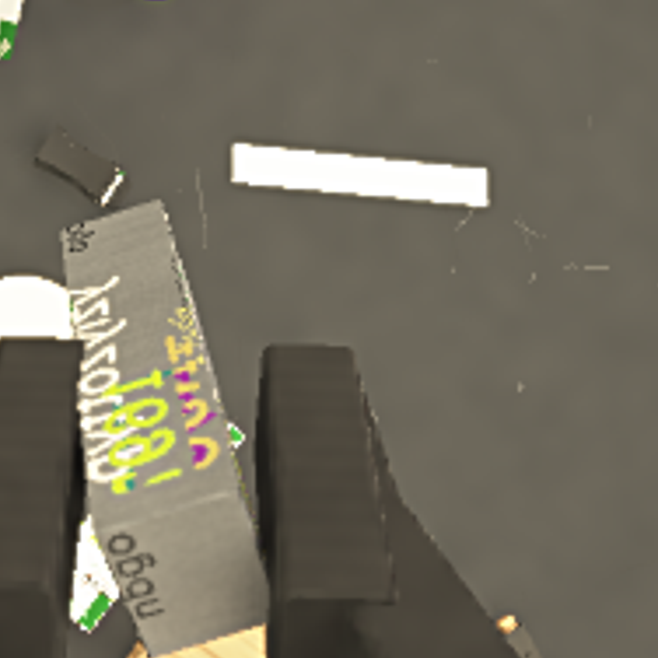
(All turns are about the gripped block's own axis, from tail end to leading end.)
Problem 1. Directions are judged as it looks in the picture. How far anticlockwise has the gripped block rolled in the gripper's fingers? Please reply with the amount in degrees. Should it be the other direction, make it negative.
18
